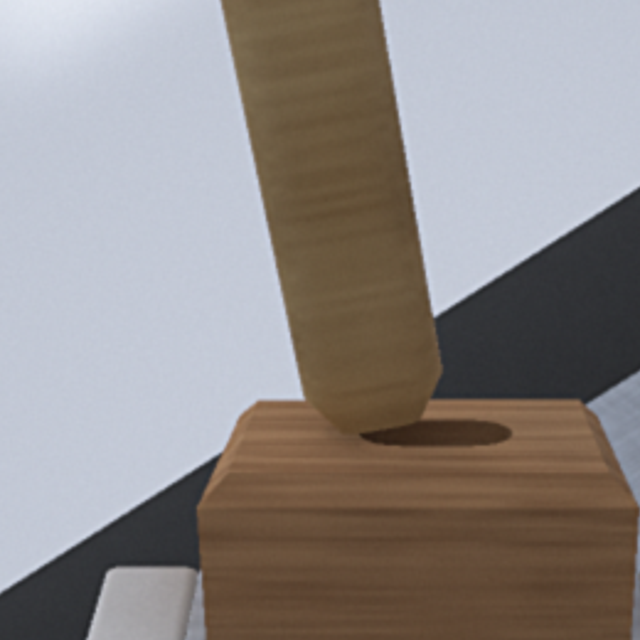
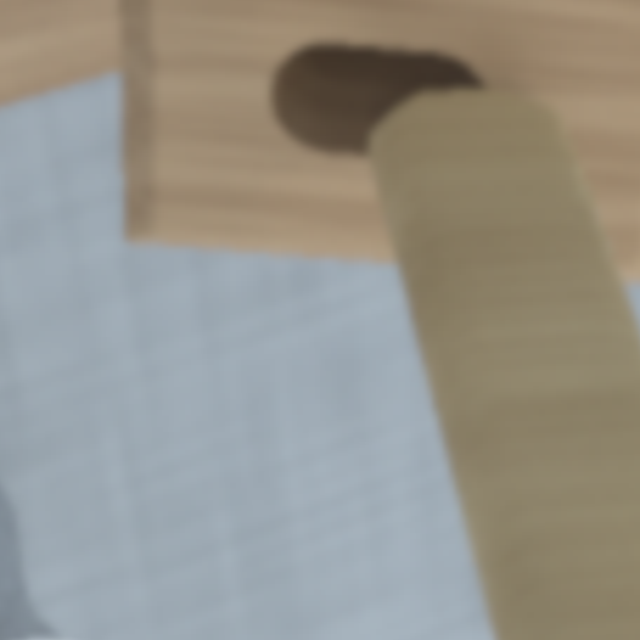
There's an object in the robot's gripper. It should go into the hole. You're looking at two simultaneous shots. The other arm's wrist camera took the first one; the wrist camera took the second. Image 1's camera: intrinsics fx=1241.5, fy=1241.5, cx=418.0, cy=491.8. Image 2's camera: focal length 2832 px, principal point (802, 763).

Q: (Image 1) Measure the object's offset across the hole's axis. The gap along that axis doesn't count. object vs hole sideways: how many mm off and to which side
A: 5 mm, left
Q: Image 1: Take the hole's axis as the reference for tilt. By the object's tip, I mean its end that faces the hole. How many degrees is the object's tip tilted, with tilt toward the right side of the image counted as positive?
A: 9.7°
